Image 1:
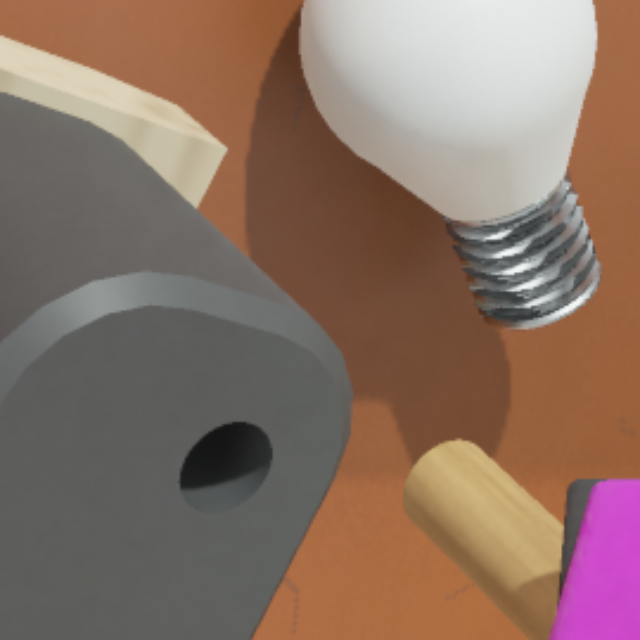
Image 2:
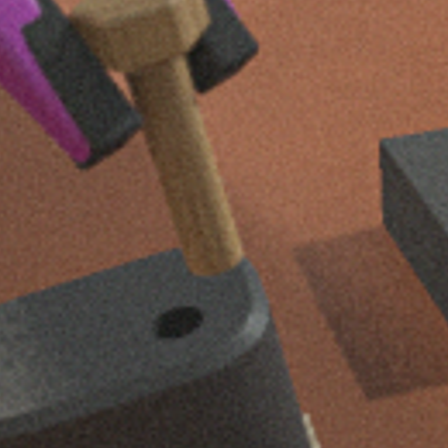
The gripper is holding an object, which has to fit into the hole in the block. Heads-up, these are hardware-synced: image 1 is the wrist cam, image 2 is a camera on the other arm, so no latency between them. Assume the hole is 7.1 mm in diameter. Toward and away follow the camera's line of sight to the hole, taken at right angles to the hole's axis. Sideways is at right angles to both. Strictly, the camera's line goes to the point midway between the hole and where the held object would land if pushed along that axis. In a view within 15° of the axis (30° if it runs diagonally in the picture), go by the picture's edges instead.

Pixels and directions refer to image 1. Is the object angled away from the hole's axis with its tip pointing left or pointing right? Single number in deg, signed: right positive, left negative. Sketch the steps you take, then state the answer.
Tip at (445, 483)
10 mm back along its center line: (521, 557)
If it were straight, that would be at (521, 557)
The difference has a component of 0.0 px left
At about 15.66 px/mm, that's 0.0 / 15.66 = 0.0 mm
Its back end leans asin(0.0 / 10) = 0° that way
Answer: 0

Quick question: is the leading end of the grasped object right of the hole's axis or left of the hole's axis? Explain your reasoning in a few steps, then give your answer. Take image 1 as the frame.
Tip at (445, 483), hole at (226, 467)
Gap along the axis ≈ 12.0 mm
Pushed straight in, it lands at (362, 404)
Its miss has a component of 141.8 px right
Scale that way ≈ 14.45 px/mm
Offset = 141.8 / 14.45 = 9.8 mm
Answer: Right
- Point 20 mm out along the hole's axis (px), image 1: (360, 617)
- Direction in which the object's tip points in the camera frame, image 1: [-0.58, -0.30, 0.76]
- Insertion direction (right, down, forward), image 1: [-0.58, -0.30, 0.76]
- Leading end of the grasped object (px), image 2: (215, 259)
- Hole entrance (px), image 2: (176, 323)
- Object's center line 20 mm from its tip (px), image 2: (167, 108)
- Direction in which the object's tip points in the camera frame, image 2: [0.24, 0.82, 0.53]
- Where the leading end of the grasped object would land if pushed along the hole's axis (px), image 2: (241, 341)
